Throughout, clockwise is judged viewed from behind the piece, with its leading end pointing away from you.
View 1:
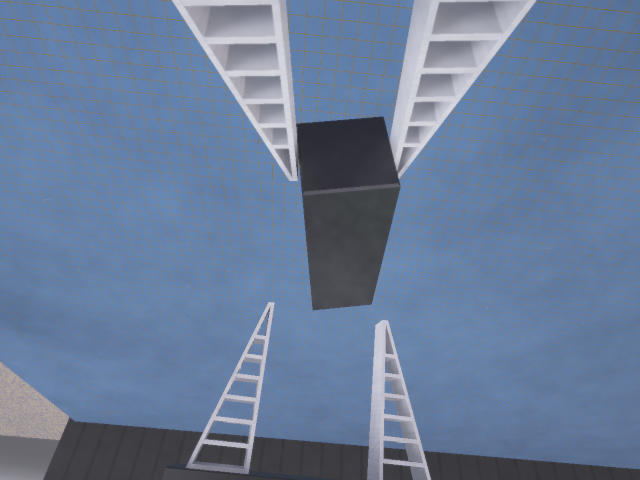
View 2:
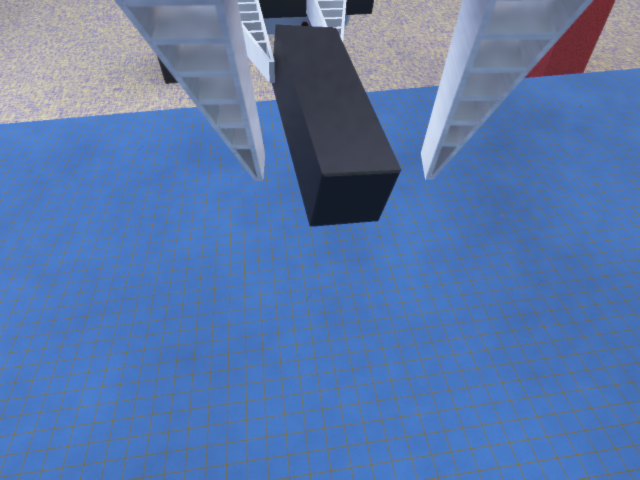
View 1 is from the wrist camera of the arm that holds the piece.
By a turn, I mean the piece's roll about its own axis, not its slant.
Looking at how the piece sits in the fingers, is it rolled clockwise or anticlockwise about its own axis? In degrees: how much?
Anticlockwise, 5.4°
